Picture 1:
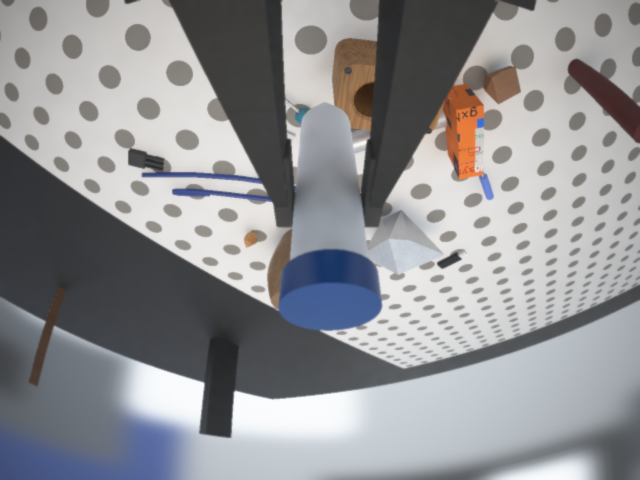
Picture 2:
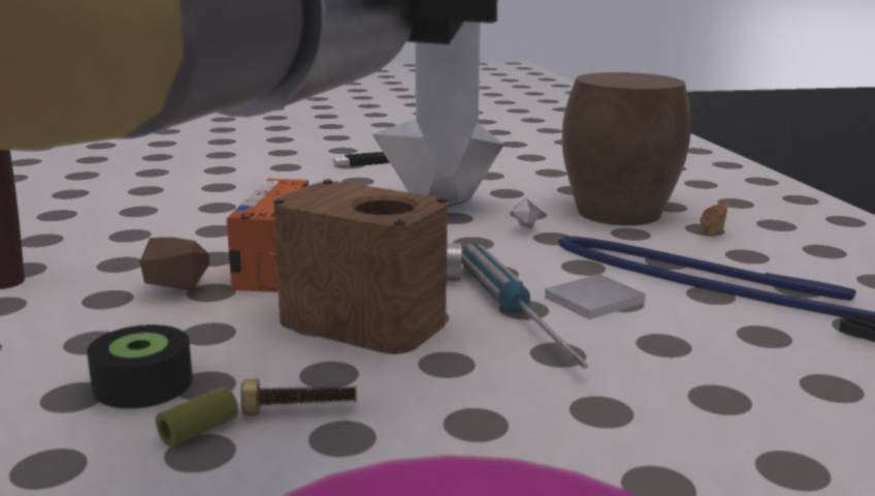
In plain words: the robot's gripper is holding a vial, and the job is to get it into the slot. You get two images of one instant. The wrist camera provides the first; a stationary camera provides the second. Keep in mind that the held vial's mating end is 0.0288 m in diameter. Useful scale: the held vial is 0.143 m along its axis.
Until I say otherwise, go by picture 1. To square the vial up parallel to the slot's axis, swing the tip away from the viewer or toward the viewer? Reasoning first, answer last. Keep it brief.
If it were straight, the vial would be seen about 29° from end-on
It's seen about 26° from end-on
Its back end leans 29 - 26 = 3° toward the viewer, so its tip points away from the viewer
=> Toward
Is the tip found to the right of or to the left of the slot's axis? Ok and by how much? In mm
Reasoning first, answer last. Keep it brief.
Tip at (324, 107), slot at (374, 101)
Gap along the axis ≈ 21.7 mm
Pushed straight in, it lands at (324, 92)
Its miss has a component of 47.8 px to the left
Scale that way ≈ 1.39 px/mm
Offset = 47.8 / 1.39 = 34.4 mm
=> Left, 34.4 mm
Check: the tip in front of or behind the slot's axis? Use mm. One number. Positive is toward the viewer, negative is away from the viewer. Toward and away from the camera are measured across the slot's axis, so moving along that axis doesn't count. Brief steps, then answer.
Picture 1: tip at (324, 107), slot at (374, 101)
Picture 2: tip at (447, 173), slot at (384, 204)
Let g be the gap along the axis, d the offset away from picture 1's camera, and s the offset to the right in picture 1
s ≈ -34.3 mm
In picture 1 it looks -5.8 mm out along the axis: 0.48 g + 0.87 d + 0.13 s = -5.8
In picture 2 it looks 14.4 mm out along the axis: 0.96 g + 0.28 d + 0.08 s = 14.4
Solving: g = 21.8 mm, d = -13.6 mm
=> 13.6
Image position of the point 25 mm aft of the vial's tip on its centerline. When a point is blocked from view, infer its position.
(325, 125)
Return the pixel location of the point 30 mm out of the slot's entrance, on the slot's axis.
(380, 122)
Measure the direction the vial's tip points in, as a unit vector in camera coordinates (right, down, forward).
[0.00, -0.77, 0.64]
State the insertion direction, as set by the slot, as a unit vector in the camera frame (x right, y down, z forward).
[0.00, -0.80, 0.60]
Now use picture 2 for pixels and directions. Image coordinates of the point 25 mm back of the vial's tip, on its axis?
(447, 121)
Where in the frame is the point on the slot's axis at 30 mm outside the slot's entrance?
(383, 145)
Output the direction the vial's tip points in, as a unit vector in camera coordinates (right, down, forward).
[0.00, 0.93, 0.37]
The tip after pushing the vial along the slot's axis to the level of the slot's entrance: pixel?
(446, 217)
